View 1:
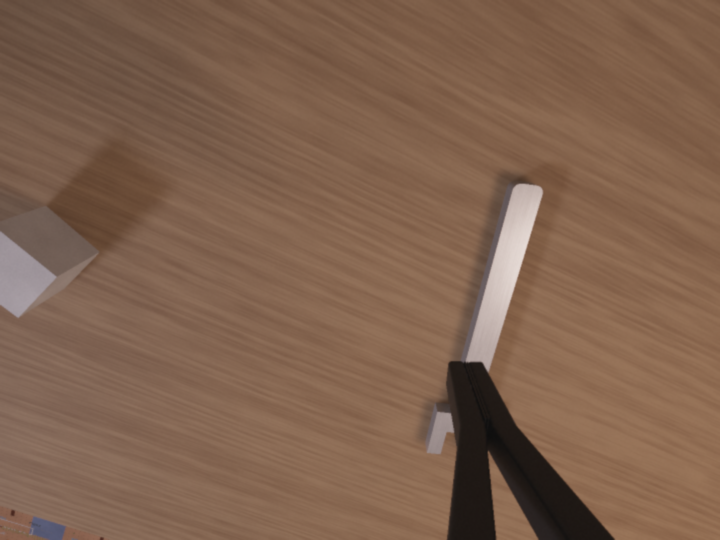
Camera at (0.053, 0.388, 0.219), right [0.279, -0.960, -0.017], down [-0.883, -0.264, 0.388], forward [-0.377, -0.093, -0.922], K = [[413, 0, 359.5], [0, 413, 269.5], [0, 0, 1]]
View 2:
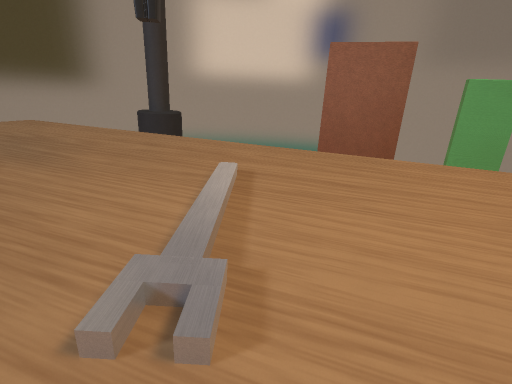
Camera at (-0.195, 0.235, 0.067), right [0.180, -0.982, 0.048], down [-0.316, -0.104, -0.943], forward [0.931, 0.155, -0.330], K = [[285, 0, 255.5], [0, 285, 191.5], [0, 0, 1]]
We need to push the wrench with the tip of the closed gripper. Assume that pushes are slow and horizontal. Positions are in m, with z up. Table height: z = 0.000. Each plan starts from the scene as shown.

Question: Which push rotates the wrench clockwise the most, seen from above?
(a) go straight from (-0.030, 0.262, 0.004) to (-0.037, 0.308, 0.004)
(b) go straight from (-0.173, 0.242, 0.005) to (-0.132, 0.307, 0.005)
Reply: (b)

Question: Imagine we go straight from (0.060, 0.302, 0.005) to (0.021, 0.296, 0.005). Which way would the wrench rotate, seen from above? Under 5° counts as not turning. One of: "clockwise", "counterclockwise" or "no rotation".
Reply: no rotation

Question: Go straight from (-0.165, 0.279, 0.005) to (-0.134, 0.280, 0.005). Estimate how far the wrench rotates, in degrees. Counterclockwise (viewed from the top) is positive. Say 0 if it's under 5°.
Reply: 0

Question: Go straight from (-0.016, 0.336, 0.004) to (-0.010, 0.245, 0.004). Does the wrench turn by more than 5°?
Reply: Yes

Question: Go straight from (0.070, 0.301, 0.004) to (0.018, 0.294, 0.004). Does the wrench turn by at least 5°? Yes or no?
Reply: No

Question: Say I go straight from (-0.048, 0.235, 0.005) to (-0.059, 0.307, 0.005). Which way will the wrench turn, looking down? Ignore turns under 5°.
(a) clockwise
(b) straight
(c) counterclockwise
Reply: c
